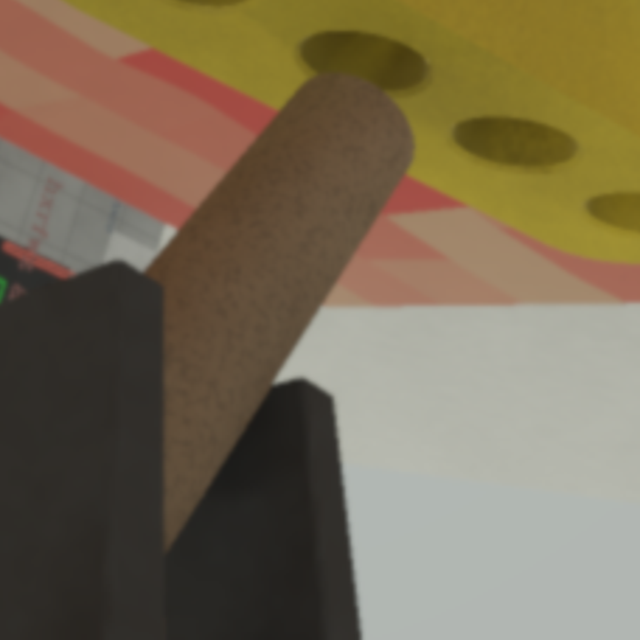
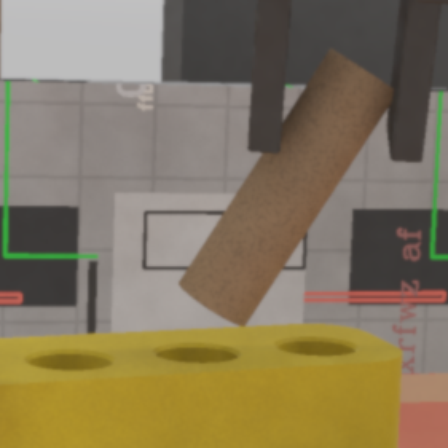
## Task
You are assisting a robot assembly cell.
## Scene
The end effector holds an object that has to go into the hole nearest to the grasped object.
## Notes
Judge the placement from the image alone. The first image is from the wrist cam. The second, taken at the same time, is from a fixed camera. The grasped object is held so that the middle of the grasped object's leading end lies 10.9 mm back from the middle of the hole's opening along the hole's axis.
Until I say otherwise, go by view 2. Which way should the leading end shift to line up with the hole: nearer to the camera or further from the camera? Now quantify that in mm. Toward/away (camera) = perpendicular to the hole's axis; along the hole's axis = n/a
Further, 1.9 mm
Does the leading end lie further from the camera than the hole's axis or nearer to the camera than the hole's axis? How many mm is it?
Nearer, 1.9 mm
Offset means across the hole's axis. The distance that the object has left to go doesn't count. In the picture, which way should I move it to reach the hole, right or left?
left
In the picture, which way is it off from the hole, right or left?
right
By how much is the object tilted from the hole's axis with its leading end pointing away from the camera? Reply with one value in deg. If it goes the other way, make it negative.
-1
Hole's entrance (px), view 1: (362, 66)
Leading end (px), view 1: (351, 130)
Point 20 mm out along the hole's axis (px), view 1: (337, 206)
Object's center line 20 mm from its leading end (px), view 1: (278, 228)
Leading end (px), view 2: (211, 304)
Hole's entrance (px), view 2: (197, 352)
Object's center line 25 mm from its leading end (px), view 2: (276, 204)
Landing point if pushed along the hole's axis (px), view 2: (210, 355)
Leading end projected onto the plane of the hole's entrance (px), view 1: (364, 54)
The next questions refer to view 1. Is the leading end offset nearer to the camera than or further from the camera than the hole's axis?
Nearer
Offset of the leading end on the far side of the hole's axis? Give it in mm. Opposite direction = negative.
-3.3
